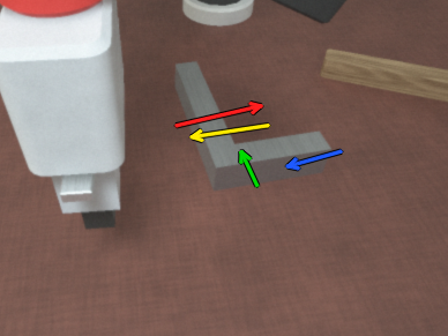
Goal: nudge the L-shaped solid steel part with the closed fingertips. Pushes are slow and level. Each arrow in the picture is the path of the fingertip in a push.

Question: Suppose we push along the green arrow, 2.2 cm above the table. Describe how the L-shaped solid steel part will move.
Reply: It slides along with almost no turn.
